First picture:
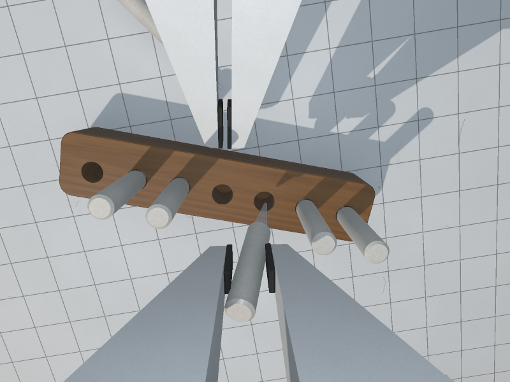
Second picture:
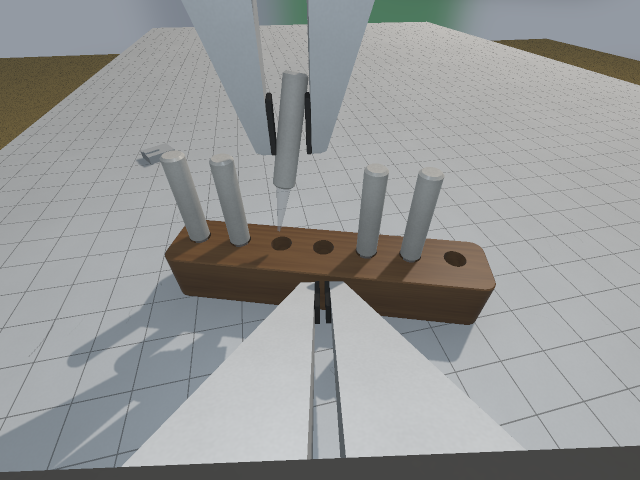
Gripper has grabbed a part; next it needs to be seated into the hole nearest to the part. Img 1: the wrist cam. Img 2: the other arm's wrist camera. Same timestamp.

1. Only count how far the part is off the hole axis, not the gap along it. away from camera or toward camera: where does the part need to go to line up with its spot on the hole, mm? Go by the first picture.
away from camera, 1.6 mm
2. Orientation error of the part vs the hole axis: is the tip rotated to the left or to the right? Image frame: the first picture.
Right
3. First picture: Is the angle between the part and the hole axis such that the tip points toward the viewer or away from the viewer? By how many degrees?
Toward, 11°
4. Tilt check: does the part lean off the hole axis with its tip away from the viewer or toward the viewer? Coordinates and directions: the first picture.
Toward
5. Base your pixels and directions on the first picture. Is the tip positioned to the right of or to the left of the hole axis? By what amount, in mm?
Right, 0.5 mm
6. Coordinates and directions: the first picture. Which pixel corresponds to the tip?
[265, 203]
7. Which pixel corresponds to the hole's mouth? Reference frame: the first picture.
[264, 201]
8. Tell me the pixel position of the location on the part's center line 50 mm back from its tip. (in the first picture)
[247, 277]
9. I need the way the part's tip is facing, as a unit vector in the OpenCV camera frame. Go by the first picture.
[0.15, -0.46, 0.87]
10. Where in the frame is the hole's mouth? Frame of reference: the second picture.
[281, 243]
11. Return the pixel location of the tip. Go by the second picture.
[279, 230]
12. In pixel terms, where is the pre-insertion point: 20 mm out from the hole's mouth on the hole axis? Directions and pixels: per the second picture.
[277, 210]
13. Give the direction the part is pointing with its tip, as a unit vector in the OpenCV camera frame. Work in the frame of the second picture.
[-0.17, 0.87, 0.46]
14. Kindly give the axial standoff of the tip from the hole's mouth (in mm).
9.6 mm
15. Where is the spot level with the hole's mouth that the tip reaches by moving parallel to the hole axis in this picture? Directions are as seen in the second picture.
[280, 245]
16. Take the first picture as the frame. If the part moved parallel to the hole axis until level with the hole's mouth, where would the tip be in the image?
[264, 198]
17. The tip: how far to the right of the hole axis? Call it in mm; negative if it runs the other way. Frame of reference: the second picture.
-0.4
